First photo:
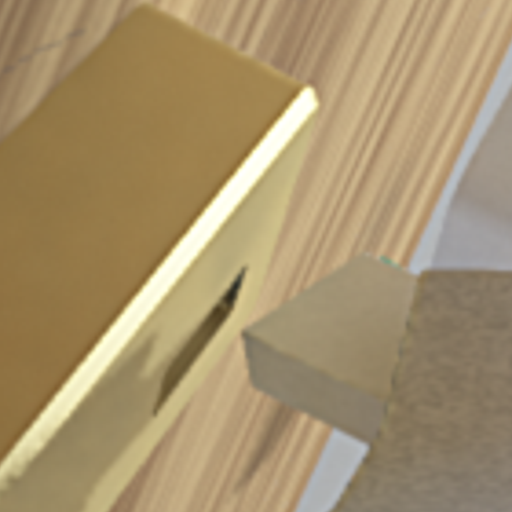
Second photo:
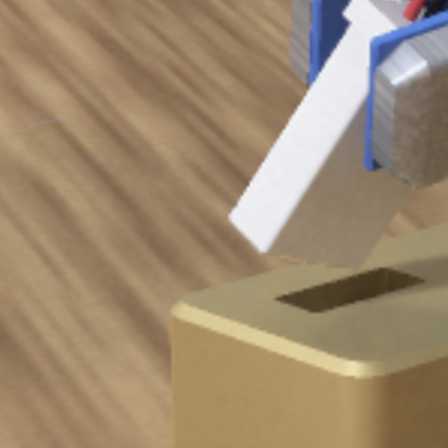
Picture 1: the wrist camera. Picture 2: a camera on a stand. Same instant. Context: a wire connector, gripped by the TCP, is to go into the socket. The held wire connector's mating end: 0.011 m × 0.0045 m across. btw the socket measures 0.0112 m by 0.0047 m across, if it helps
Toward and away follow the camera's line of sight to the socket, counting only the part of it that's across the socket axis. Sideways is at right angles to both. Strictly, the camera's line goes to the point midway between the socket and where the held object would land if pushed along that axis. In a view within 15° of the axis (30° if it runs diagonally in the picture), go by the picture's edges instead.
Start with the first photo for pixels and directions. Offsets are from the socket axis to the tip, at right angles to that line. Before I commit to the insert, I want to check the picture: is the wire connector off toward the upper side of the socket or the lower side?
It's off toward the upper side in the picture.

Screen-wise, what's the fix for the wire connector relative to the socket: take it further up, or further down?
Take it further down on the screen.

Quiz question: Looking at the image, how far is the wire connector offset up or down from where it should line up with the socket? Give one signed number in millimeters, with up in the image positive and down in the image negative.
+4.3 mm

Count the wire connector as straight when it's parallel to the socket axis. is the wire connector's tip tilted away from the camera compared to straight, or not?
yes

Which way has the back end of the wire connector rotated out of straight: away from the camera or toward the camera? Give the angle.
Toward the camera, 31°

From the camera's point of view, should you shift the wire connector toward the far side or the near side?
The near side

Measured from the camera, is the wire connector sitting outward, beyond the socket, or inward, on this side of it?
Outward

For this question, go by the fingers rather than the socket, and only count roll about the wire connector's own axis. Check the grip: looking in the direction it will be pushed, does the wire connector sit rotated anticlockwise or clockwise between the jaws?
It sits rotated anticlockwise between the jaws.

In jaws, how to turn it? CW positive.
+5°

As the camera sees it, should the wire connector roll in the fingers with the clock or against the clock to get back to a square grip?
with the clock
